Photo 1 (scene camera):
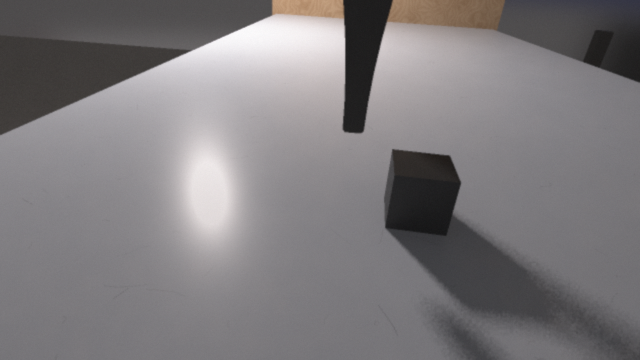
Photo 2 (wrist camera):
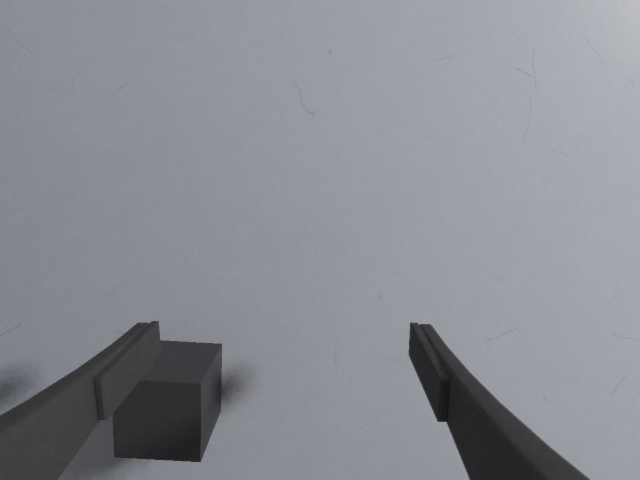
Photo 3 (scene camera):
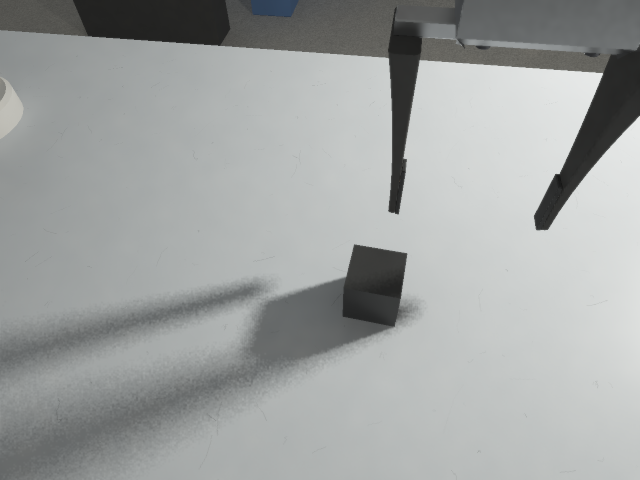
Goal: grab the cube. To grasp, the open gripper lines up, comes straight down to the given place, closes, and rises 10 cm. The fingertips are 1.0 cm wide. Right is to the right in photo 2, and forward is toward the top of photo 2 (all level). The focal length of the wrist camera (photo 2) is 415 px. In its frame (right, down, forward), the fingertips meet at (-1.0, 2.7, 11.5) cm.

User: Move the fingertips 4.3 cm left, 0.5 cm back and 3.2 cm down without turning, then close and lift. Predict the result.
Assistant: The fingers miss it, and close on air.

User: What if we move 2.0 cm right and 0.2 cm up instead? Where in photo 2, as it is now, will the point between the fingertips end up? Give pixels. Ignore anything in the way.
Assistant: (357, 340)

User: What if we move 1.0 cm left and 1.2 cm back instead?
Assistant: (249, 378)

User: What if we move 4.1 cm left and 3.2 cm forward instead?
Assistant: (126, 224)
